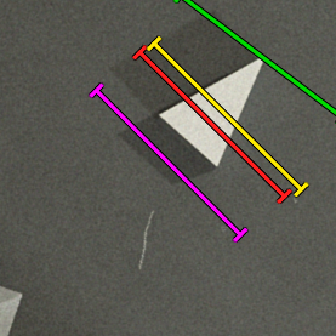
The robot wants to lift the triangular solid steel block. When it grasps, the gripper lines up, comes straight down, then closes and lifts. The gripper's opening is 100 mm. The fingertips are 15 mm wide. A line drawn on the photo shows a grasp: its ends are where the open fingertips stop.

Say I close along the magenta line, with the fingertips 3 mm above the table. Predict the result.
The fingers miss it, and close on air.
